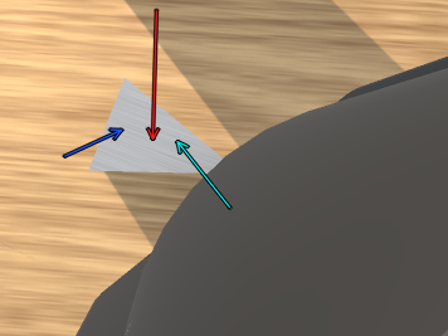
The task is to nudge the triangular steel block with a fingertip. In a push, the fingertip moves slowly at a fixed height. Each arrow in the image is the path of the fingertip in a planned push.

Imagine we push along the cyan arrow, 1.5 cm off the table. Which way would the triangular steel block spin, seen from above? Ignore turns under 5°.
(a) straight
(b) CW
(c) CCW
c
